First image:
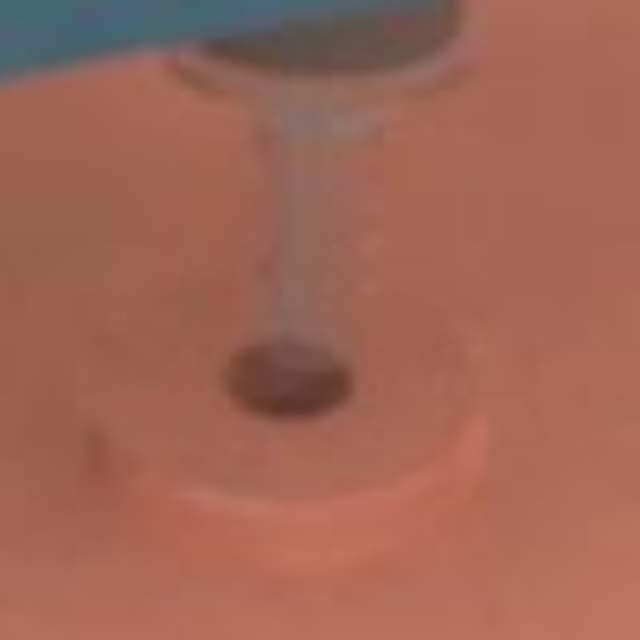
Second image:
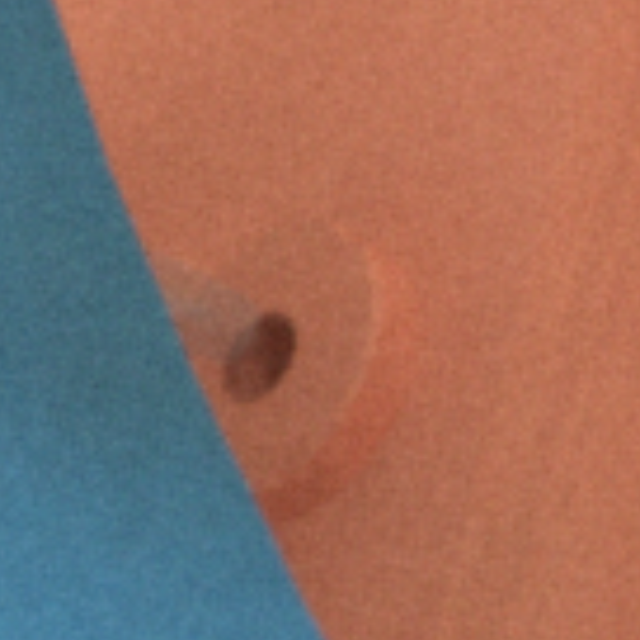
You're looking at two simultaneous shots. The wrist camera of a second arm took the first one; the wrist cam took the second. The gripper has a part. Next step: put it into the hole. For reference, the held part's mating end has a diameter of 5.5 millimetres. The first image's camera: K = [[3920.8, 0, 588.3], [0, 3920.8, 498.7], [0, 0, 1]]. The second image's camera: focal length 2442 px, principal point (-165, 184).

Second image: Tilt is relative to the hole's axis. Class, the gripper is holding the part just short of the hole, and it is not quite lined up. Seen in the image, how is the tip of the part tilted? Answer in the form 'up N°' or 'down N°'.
up 7°
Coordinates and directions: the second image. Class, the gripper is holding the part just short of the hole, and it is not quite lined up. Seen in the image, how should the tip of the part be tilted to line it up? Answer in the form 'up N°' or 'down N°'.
down 7°
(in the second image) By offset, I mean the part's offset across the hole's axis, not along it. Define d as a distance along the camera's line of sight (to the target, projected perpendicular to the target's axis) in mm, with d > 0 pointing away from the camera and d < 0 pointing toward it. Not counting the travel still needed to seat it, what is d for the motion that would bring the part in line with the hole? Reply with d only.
-1.1
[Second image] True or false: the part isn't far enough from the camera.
False
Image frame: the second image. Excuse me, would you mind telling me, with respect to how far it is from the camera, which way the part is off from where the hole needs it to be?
Too far from the camera
